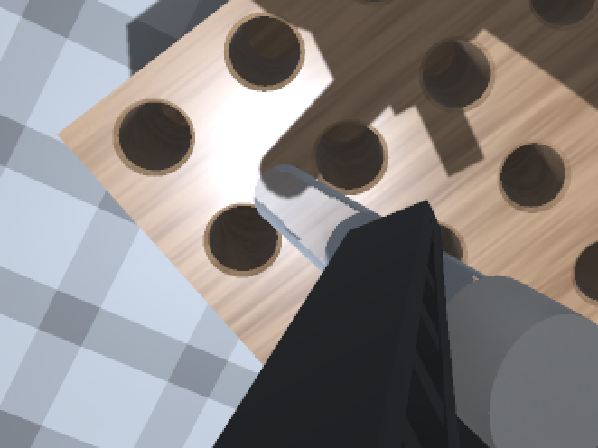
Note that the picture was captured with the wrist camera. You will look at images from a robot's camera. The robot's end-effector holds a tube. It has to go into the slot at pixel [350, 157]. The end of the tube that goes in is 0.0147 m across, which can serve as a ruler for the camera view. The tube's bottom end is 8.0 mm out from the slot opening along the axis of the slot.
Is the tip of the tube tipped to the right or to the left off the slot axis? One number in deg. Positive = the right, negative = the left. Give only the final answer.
-19
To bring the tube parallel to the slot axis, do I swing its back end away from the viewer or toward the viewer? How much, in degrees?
away, 7 deg
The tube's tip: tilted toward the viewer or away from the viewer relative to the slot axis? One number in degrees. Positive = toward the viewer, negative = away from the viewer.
-7
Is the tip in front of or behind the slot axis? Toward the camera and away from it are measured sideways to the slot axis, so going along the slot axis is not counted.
behind
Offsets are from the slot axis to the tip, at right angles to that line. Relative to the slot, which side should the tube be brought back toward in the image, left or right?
Right
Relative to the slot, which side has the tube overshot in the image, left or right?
Left
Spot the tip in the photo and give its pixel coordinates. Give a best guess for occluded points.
[280, 192]
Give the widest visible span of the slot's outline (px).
69 px
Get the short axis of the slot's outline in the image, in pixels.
66 px
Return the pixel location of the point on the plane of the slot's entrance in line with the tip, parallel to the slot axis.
[282, 182]
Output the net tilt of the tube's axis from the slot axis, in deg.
20 deg
